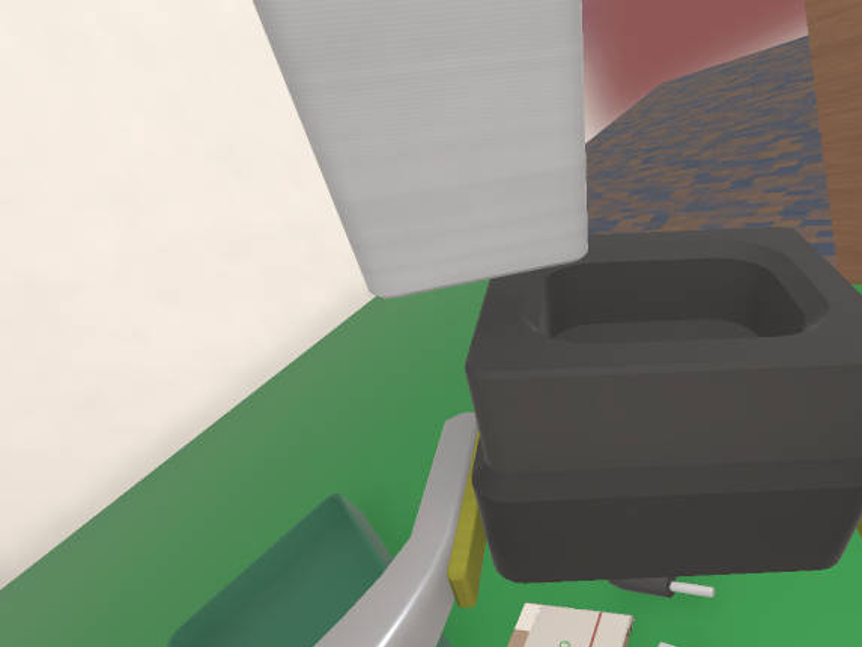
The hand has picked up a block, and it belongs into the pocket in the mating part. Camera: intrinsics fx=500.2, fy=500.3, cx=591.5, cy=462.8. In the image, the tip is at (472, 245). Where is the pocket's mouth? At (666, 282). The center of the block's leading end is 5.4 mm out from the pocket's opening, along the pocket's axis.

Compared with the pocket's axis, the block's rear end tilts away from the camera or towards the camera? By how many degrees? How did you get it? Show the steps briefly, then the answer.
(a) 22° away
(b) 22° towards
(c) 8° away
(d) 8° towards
If it were straight, the block would be seen about 72° from end-on
It's seen about 64° from end-on
Its rear end leans 72 - 64 = 8° towards the camera, so its tip points away from the camera
Final answer: d
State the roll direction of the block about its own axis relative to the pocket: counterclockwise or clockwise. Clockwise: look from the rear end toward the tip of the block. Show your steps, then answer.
Across its tip, its midline runs from (366, 264) to (569, 227)
Matched to the pocket, that would run from (369, 249) to (574, 241)
So it's rolled about 17° counterclockwise
Final answer: Counterclockwise
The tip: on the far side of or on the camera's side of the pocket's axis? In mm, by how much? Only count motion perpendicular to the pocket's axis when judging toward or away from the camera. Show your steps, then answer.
Tip at (472, 245), pocket at (666, 282)
Gap along the axis ≈ 5.4 mm
Pushed straight in, it lands at (484, 313)
Its miss has a component of 23.4 px towards the camera
Scale that way ≈ 5.07 px/mm
Offset = 23.4 / 5.07 = 4.6 mm
Final answer: Camera's side, 4.6 mm
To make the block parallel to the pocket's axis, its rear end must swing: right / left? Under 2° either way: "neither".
neither
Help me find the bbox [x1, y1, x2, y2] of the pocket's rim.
[535, 242, 831, 337]
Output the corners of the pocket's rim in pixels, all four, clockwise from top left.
(543, 251), (762, 242), (831, 325), (535, 337)
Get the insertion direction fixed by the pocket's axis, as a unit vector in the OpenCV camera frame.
[0.03, 0.74, 0.67]
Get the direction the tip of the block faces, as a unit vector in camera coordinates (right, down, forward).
[0.02, 0.64, 0.77]
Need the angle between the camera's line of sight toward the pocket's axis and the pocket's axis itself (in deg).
67°
